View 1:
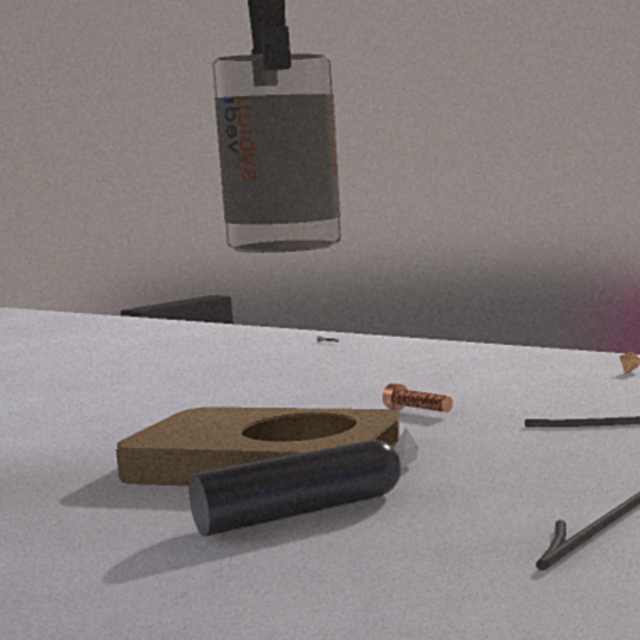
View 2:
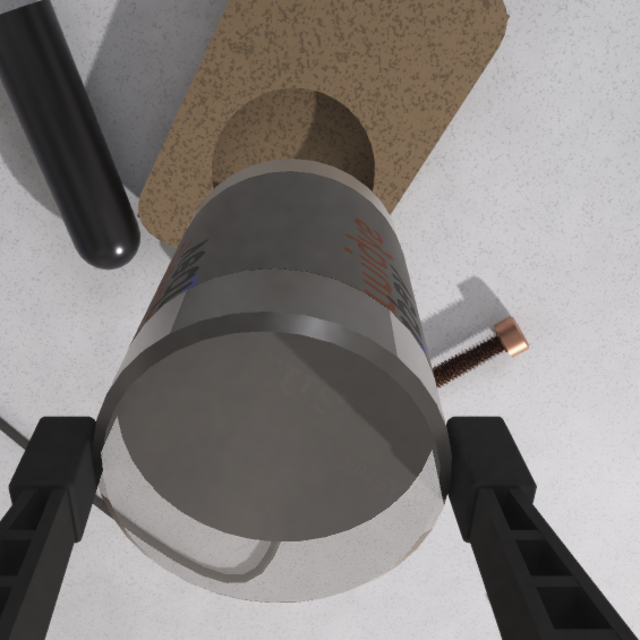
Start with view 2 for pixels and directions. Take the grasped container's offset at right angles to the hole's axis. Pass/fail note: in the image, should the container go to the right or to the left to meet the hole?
To the right

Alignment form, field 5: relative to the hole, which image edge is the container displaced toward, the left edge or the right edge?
Left edge

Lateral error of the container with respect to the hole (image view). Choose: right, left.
Left

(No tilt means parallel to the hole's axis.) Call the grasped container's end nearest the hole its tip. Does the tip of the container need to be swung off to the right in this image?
No.
